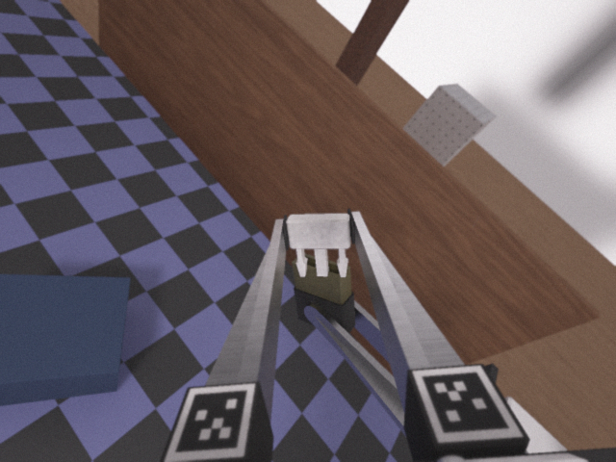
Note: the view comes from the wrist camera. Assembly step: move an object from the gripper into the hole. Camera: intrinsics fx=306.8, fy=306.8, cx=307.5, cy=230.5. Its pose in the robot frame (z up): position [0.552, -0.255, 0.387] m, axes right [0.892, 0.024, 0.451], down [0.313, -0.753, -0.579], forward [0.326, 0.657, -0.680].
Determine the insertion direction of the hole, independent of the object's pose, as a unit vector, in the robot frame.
[0.52, -0.37, -0.77]
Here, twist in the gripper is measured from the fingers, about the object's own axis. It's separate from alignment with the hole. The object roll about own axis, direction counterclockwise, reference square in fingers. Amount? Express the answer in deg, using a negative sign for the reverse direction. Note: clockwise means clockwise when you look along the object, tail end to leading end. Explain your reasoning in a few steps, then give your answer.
Across its leading end, its midline runs from (301, 273) to (345, 274)
Square in the fingers, that would run from (300, 275) to (345, 271)
So it's rolled about 11° clockwise
So: -11
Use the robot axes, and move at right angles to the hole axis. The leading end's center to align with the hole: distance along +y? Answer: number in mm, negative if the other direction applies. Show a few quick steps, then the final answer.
Move right ≈ -1.2 mm, along [0.85, 0.08, 0.53]
Move to the far side ≈ 12.0 mm, along [0.13, 0.93, -0.35]
y: -1.2 × 0.08 + 12.0 × 0.93 = 11.1 mm
So: 11.1
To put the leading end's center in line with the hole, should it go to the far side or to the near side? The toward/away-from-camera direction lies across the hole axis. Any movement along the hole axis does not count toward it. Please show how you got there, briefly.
Leading end at (323, 273), hole at (320, 264)
Gap along the axis ≈ 1.6 mm
Pushed straight in, it lands at (323, 275)
Its miss has a component of 11.7 px to the near side
Scale that way ≈ 0.97 px/mm
Offset = 11.7 / 0.97 = 12.1 mm
So: far side
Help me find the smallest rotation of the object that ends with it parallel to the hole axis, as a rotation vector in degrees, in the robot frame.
[0, 0, 0]
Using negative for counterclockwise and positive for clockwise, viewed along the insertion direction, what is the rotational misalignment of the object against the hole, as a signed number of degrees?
-25°
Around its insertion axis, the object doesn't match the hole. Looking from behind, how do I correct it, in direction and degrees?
Clockwise by 25°
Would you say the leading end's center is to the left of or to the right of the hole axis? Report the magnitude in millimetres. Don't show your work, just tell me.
right, 1.2 mm
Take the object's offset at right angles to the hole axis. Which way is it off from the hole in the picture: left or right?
Right
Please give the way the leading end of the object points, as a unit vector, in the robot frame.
[0.52, -0.37, -0.77]
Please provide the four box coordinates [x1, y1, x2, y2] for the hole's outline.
[297, 255, 344, 274]
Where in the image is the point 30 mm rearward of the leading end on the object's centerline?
(318, 226)
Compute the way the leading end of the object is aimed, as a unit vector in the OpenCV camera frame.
[0.10, 0.88, 0.45]
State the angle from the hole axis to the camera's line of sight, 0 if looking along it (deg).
57 deg
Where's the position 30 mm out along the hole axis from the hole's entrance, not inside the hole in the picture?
(315, 220)
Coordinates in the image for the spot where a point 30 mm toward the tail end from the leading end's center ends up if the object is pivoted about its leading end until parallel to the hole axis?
(318, 226)
